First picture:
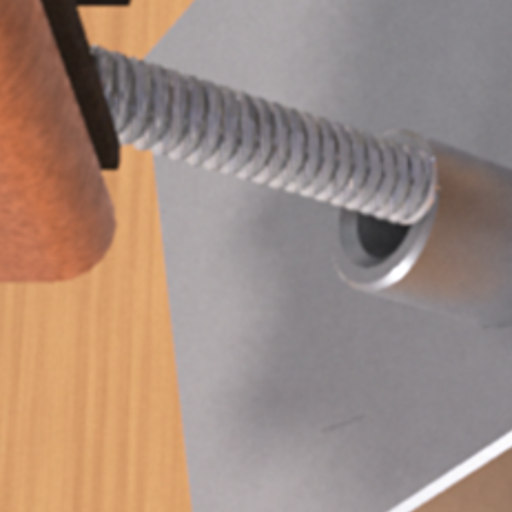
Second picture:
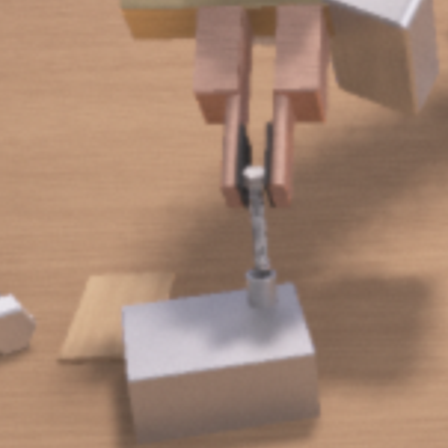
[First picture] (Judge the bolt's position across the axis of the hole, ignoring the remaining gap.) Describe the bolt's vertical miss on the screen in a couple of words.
Too far up

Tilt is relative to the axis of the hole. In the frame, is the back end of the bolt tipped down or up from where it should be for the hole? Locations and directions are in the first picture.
down

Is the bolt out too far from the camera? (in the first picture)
No

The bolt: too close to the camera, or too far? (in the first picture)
Too close

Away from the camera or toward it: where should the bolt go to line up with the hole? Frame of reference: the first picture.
Away from it
